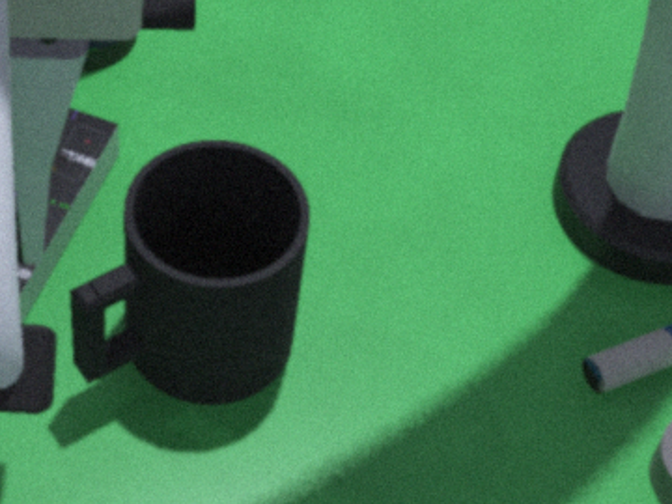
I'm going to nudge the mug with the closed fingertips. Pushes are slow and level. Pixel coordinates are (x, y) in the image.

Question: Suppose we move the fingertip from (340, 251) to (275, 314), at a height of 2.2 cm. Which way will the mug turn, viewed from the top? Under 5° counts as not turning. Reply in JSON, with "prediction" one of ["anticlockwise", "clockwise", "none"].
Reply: {"prediction": "clockwise"}
